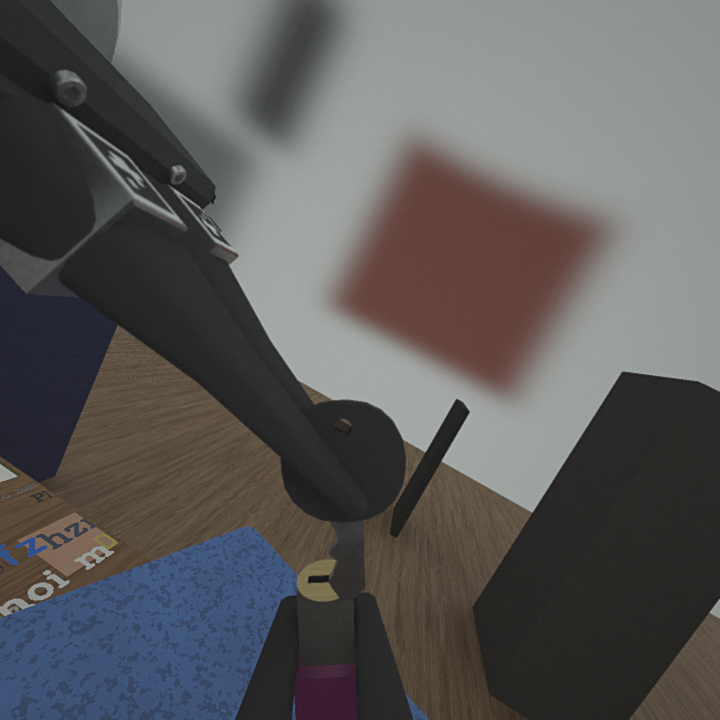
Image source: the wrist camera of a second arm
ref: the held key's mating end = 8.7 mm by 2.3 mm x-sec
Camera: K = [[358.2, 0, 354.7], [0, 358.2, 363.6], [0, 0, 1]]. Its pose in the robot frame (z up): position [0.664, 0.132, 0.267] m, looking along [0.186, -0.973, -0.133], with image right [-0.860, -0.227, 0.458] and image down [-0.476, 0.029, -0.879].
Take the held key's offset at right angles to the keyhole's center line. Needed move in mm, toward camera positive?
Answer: -6.4 mm
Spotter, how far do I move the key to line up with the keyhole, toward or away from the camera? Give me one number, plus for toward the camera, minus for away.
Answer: -6.4 mm
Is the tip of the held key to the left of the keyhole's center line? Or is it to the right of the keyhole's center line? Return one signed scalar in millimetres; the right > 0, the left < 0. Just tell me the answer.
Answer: +5.1
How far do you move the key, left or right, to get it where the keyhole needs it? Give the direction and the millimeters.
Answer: 5.1 mm left
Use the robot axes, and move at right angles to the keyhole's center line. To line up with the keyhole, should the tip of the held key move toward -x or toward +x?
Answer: +x
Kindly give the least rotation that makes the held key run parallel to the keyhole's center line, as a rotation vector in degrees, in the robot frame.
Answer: [0, 0, 0]
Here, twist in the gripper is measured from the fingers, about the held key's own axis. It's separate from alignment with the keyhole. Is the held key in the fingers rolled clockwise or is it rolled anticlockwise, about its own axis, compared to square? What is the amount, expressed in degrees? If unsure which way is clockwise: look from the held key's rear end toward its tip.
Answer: 0°
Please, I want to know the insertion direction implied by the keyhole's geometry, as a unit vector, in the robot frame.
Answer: [-0.46, -0.11, -0.88]
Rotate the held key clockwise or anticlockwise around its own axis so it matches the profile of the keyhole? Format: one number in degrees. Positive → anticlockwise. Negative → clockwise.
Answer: +1
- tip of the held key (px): [346, 596]
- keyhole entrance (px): [325, 579]
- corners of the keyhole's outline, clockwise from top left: [308, 576], [343, 574], [343, 582], [307, 583]
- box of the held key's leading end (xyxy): [341, 592, 352, 600]
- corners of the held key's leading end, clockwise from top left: [341, 592], [352, 592], [352, 599], [341, 600]
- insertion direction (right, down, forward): [0.02, 0.99, 0.13]
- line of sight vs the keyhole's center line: 52°
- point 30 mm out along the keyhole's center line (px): [322, 467]
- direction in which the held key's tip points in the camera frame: [0.02, 0.99, 0.13]
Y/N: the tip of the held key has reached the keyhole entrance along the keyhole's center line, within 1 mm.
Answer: yes
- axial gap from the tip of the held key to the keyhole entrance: 0.1 mm
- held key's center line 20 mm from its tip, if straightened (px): [344, 518]
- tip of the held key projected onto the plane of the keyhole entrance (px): [346, 596]
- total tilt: 0°
